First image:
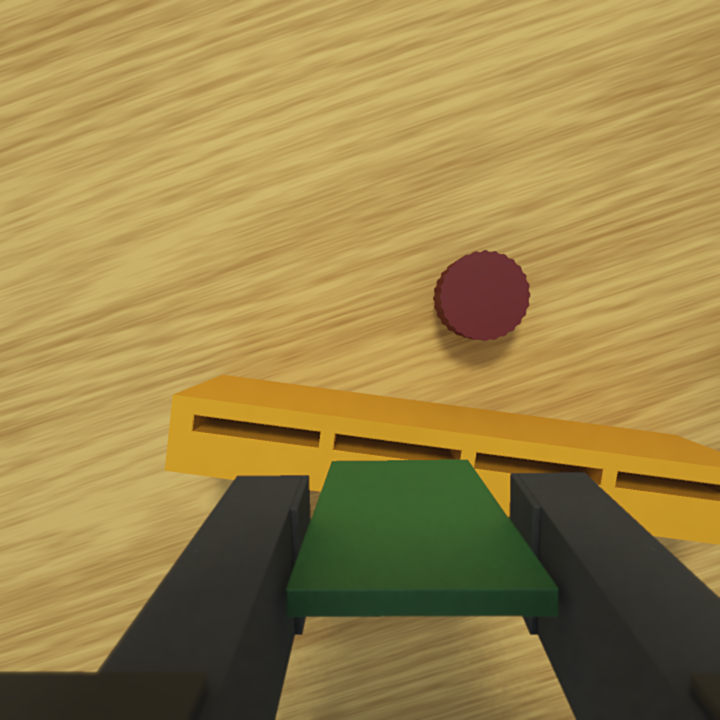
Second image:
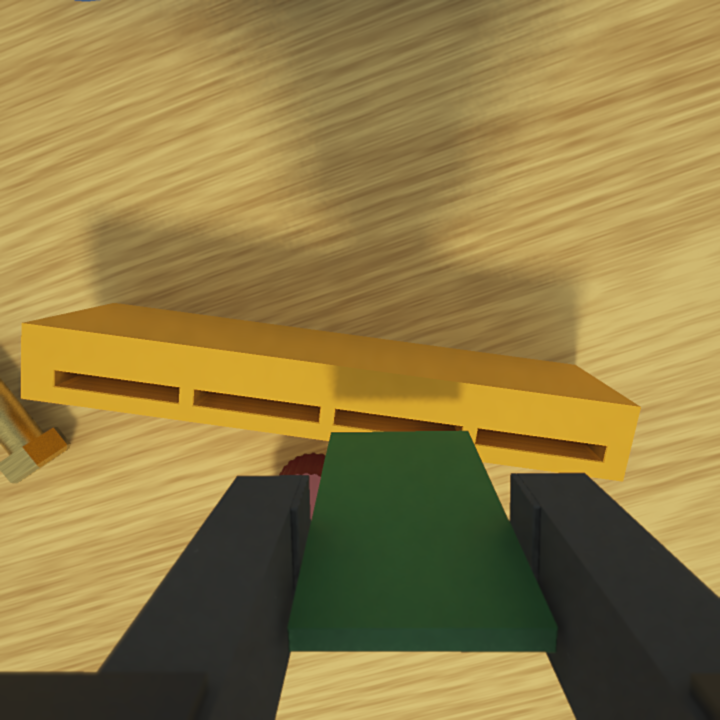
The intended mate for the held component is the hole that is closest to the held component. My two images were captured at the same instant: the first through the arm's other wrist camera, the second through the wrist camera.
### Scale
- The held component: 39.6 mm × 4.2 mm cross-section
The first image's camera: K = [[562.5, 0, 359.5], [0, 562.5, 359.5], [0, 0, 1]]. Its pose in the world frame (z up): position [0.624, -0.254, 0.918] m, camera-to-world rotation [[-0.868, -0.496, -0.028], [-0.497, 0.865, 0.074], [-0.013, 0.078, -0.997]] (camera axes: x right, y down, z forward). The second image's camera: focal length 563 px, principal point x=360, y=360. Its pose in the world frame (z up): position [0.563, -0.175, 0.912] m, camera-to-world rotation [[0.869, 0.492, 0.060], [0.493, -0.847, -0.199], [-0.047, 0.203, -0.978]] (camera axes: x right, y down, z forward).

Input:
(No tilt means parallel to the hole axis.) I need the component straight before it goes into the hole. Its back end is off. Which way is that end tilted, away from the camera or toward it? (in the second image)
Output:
Away from the camera.
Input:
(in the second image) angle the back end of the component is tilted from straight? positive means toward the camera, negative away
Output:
-2°
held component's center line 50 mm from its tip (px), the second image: x=409, y=527
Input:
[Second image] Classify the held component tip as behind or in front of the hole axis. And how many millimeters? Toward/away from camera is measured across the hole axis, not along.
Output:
in front, 1.2 mm
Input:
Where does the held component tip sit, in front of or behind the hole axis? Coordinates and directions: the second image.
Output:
in front
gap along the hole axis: 15.2 mm
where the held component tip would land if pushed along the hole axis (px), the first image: x=396, y=454
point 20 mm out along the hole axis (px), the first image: x=401, y=467
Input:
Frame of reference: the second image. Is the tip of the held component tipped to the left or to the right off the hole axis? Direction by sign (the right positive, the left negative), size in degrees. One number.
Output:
-1
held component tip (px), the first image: x=399, y=467
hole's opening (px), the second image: x=397, y=425
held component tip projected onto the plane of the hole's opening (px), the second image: x=398, y=421
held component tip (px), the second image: x=399, y=438
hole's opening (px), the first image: x=397, y=450
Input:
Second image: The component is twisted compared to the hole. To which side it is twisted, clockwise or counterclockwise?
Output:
Counterclockwise
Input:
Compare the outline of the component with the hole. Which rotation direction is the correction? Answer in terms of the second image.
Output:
Clockwise
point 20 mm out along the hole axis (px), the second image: x=399, y=448
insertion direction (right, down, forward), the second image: [0.05, -0.20, 0.98]
